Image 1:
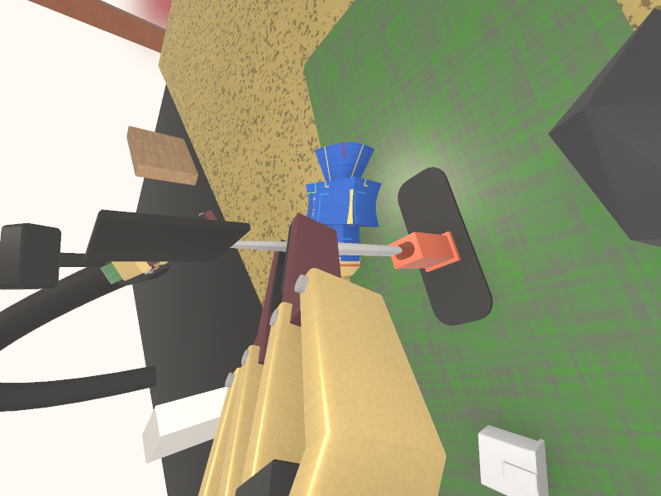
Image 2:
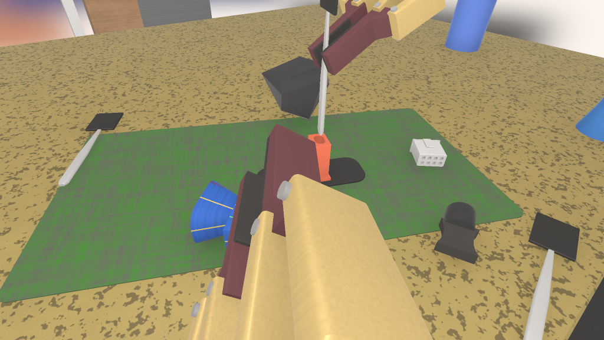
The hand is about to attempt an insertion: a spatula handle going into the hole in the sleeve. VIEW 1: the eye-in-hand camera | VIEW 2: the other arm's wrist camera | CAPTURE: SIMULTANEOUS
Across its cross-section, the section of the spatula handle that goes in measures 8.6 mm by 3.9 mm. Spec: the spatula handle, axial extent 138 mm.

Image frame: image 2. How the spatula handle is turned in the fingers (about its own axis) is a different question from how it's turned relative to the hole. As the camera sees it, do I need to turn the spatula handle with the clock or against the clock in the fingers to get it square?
against
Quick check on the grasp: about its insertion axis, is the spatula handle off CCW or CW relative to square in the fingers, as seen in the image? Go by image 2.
CW
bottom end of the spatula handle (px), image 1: (398, 251)
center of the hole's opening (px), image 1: (404, 250)
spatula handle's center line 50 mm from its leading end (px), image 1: (332, 248)
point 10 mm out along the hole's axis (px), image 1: (393, 250)
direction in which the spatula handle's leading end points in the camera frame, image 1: [0.74, 0.03, 0.67]
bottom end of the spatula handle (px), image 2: (320, 133)
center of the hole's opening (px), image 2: (319, 139)
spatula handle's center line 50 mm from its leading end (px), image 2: (323, 78)
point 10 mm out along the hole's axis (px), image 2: (320, 129)
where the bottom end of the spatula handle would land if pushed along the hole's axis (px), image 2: (320, 139)
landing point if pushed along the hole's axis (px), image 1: (404, 251)
